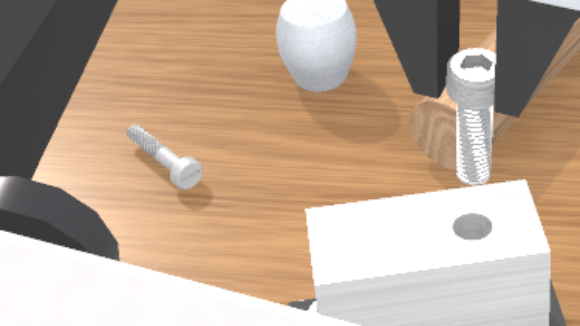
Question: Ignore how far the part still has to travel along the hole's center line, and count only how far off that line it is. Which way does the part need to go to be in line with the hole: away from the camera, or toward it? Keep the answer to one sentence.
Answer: It needs to go away from the camera.
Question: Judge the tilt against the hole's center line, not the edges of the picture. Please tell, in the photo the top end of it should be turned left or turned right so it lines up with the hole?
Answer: left
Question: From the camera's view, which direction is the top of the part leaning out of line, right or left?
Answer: Right
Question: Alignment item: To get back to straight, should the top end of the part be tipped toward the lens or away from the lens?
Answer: The top end should be tipped 5° away from the lens.
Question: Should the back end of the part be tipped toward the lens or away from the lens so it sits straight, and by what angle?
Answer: Away from the lens, 5°
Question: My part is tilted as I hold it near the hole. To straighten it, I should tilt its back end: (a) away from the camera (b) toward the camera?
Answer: a
